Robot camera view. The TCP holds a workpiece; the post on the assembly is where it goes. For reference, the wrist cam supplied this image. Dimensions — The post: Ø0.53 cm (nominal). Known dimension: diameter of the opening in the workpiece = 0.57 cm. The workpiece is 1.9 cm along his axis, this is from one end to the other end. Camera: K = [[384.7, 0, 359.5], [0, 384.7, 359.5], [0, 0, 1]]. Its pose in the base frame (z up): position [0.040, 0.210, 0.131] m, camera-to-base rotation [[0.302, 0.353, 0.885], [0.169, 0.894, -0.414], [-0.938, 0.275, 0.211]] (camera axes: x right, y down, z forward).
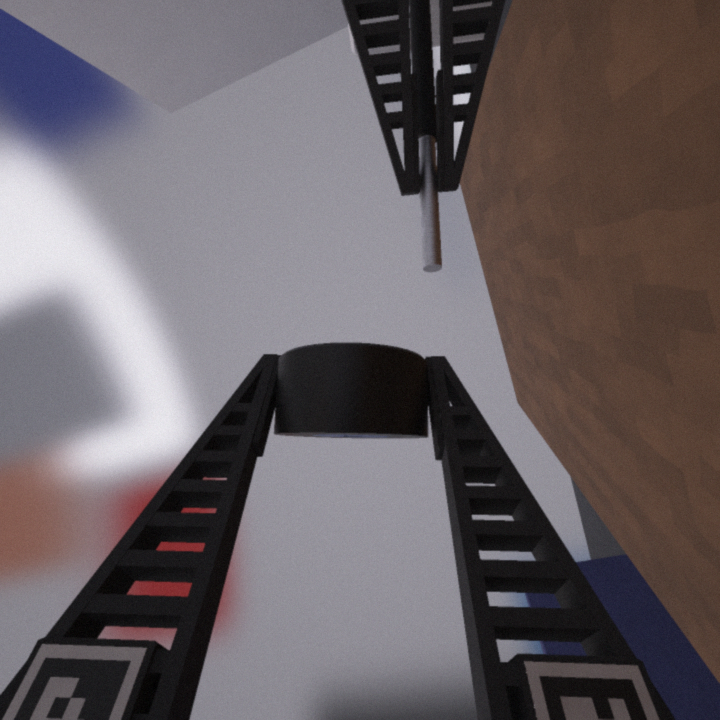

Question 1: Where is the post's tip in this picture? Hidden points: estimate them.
(432, 268)
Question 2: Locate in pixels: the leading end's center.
(353, 361)
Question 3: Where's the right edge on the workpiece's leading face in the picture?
(426, 361)
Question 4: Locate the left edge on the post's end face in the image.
(422, 268)
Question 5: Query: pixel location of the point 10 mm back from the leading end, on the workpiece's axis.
(352, 399)
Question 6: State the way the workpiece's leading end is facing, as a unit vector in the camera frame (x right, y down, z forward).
[0.02, -0.97, 0.23]
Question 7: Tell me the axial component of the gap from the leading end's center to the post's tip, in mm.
25.7 mm
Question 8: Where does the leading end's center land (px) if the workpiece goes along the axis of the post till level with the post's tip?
(352, 269)
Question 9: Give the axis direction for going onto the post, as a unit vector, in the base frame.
[-0.18, -0.96, -0.22]
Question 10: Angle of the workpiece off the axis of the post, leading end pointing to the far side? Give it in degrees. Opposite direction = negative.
2
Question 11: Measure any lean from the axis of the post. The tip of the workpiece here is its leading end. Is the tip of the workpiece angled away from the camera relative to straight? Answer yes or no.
yes
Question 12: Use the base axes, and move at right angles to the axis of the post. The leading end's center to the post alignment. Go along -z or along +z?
-z
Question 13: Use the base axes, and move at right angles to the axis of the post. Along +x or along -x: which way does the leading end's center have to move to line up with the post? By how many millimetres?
+x, 6.4 mm
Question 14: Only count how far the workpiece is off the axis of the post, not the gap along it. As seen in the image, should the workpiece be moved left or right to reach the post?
Right
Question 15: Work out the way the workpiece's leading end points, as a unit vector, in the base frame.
[-0.14, -0.96, -0.24]
